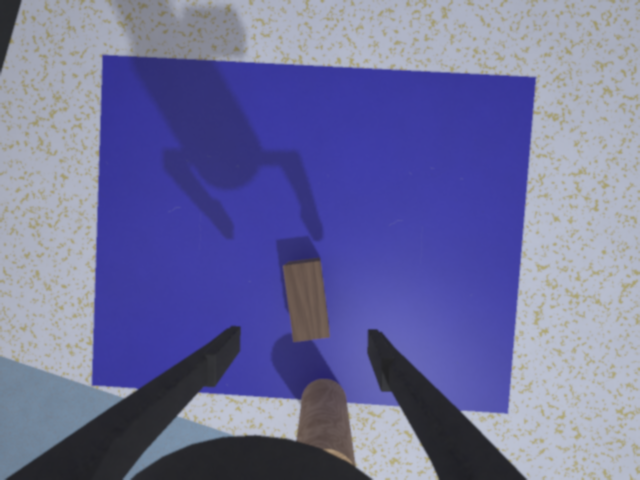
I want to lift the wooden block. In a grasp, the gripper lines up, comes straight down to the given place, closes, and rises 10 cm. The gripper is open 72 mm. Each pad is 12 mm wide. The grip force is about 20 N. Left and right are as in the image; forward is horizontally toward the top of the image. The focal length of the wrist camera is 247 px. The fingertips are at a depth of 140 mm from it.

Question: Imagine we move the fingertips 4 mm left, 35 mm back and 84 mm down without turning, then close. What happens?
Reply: It slips out as the fingers close.

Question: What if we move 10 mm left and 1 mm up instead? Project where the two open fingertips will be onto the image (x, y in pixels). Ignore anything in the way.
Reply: (223, 339) and (350, 342)

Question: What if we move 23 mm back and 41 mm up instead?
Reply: (207, 436) and (384, 441)

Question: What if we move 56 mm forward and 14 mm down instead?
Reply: (247, 240) and (363, 242)

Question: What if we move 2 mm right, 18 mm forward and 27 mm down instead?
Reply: (256, 295) and (363, 297)
